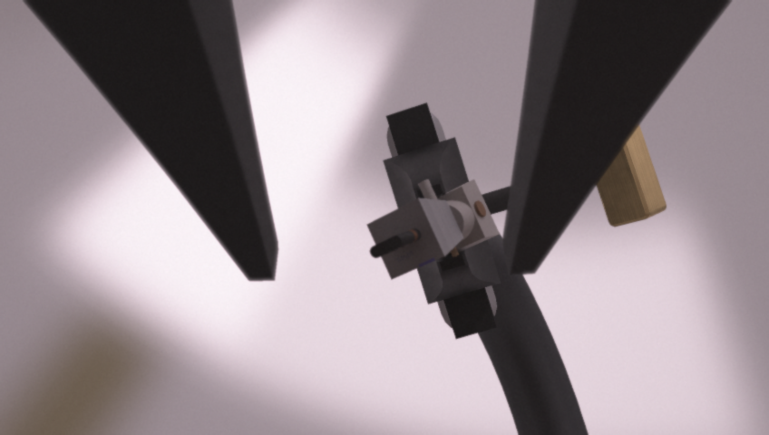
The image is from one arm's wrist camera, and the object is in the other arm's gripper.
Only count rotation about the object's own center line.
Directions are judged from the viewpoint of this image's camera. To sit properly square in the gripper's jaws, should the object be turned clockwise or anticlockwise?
Clockwise
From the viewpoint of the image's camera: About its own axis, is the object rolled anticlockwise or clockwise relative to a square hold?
Anticlockwise
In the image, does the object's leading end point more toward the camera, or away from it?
Toward
